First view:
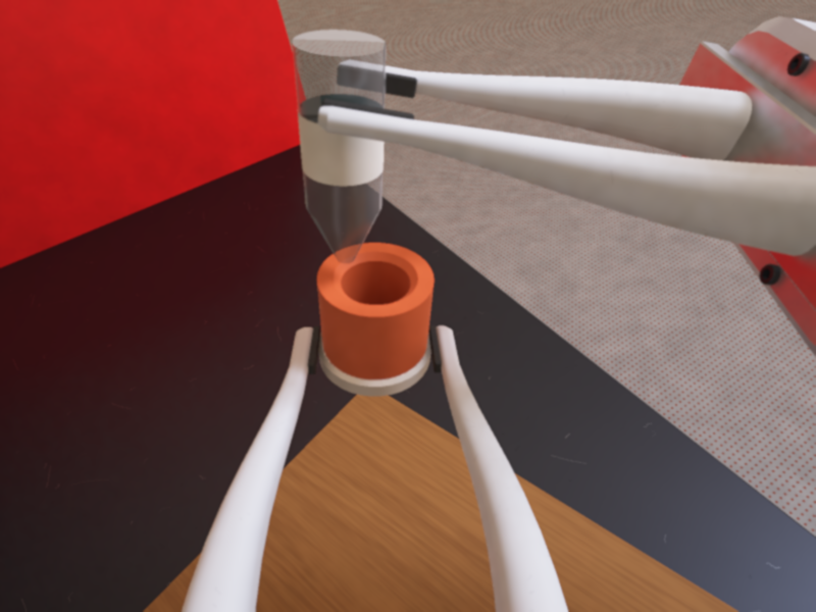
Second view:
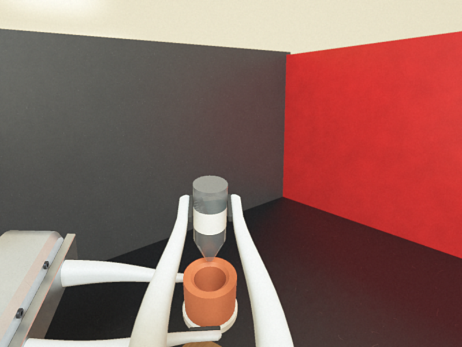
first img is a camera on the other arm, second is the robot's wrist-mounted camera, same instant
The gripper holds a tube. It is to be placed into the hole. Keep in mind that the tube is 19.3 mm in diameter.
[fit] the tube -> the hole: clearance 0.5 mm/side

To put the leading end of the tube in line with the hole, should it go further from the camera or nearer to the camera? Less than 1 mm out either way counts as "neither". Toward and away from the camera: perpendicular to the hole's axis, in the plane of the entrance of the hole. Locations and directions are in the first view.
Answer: neither
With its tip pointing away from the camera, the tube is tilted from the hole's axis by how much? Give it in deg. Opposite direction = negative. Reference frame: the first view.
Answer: -1
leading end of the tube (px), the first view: (345, 258)
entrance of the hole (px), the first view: (375, 276)
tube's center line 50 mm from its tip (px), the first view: (340, 69)
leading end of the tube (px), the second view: (209, 259)
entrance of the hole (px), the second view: (210, 276)
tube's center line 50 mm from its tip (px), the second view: (210, 192)
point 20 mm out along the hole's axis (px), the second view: (209, 251)
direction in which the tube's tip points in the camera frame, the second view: [-0.04, 0.88, 0.46]
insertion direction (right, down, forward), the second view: [-0.03, 0.89, 0.46]
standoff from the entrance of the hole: 6.0 mm
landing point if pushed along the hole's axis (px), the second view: (209, 266)
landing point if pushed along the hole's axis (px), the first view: (346, 275)
